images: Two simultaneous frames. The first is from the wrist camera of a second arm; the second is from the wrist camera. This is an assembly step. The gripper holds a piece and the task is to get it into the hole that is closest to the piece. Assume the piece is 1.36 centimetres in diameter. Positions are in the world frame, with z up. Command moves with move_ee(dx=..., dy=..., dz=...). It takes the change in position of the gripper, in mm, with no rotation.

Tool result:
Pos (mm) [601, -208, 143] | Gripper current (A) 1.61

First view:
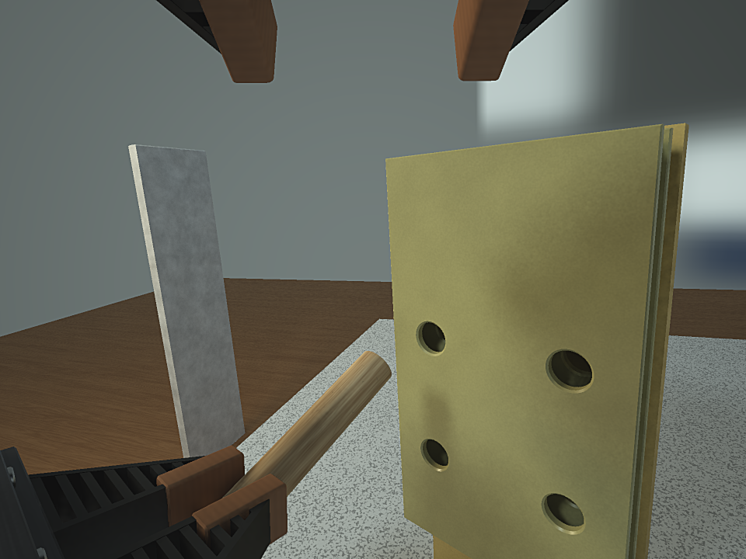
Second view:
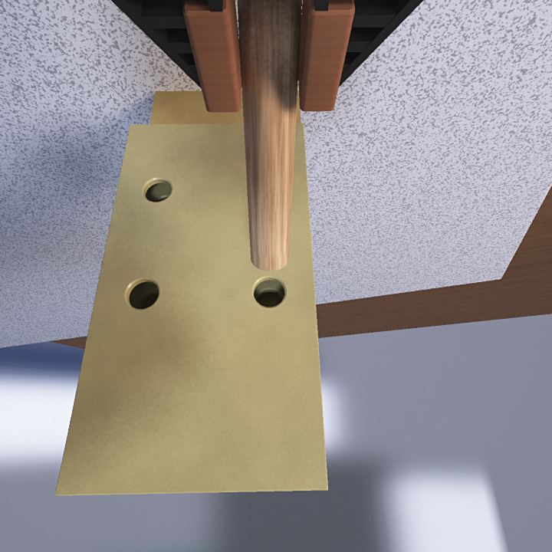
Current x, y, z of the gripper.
[601, -208, 143]
